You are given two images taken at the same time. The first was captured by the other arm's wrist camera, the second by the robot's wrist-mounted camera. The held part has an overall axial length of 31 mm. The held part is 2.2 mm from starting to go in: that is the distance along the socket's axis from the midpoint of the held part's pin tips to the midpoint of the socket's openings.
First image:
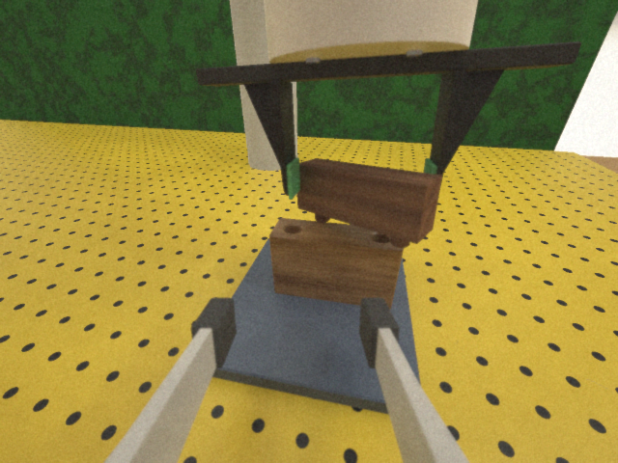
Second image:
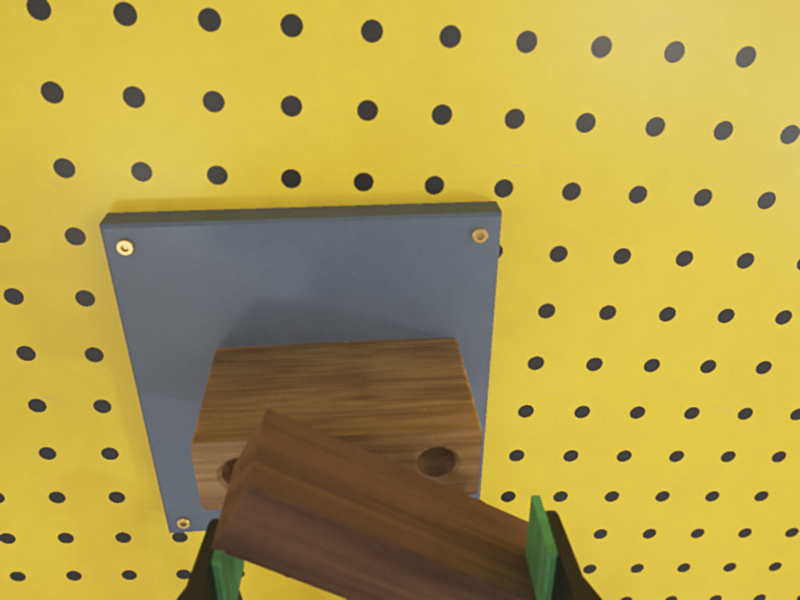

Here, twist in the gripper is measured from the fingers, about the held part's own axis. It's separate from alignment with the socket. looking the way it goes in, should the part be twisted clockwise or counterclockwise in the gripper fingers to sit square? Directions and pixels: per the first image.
counterclockwise
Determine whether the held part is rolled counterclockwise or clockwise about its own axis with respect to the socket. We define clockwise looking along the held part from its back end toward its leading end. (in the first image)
clockwise
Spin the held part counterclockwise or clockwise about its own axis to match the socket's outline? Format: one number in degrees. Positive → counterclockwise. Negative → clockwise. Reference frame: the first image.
29.8
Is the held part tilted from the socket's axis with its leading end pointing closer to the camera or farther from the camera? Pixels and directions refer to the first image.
closer
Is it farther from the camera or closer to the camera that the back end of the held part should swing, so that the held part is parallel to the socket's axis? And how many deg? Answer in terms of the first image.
4.4 deg closer
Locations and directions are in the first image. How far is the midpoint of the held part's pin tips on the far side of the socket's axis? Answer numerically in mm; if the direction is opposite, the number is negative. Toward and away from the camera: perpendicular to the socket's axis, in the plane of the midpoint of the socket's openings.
0
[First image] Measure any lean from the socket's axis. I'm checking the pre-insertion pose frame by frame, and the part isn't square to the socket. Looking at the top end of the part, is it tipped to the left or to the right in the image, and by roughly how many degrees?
To the left, about 2.6°
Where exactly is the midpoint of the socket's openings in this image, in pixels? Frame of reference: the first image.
(335, 232)
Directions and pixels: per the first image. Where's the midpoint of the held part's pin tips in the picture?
(357, 230)
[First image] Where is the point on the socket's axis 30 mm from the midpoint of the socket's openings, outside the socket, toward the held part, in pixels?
(338, 176)
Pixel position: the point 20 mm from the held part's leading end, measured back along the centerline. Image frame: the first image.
(359, 192)
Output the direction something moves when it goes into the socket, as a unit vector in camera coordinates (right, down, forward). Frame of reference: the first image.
[0.01, 0.86, 0.51]
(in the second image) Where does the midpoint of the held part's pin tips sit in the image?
(387, 473)
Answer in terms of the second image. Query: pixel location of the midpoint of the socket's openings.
(340, 470)
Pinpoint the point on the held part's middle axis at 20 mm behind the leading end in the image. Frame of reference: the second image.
(389, 538)
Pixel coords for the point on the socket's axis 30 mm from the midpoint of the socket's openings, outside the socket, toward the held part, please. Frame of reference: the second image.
(341, 579)
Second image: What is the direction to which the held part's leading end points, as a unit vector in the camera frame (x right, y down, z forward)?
[-0.03, -0.43, 0.90]
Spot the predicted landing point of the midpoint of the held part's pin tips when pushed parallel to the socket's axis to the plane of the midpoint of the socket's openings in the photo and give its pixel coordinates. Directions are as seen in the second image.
(387, 467)
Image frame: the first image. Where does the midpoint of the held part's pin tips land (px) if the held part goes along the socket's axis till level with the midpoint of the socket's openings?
(357, 234)
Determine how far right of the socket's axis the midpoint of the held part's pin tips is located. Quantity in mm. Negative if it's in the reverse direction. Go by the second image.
11
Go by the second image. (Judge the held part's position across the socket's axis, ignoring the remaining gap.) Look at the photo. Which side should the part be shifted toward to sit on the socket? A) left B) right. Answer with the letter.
A
